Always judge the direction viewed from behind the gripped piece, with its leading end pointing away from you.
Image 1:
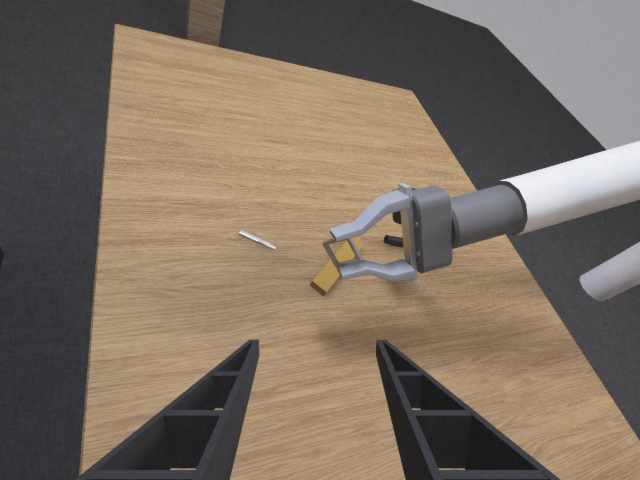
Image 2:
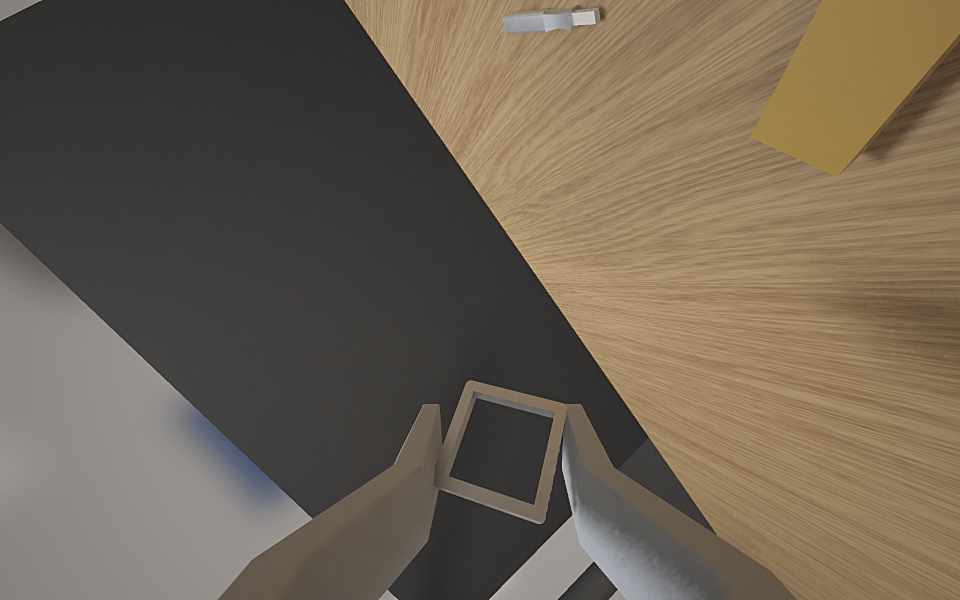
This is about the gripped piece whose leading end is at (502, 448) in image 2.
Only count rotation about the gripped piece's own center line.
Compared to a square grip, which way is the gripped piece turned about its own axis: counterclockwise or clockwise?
clockwise
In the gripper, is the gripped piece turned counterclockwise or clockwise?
clockwise
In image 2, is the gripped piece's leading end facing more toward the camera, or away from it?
away
